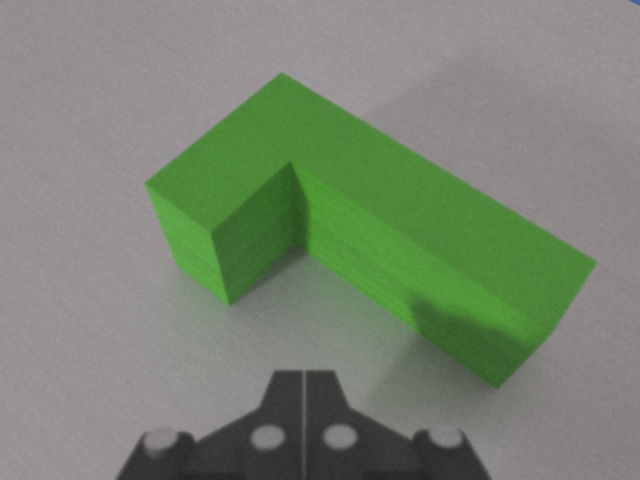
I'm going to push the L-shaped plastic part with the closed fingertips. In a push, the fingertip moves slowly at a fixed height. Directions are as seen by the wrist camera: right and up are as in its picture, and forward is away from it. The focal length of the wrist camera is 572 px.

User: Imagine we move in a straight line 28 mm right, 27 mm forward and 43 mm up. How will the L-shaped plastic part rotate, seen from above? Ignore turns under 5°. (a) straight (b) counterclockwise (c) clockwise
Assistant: b
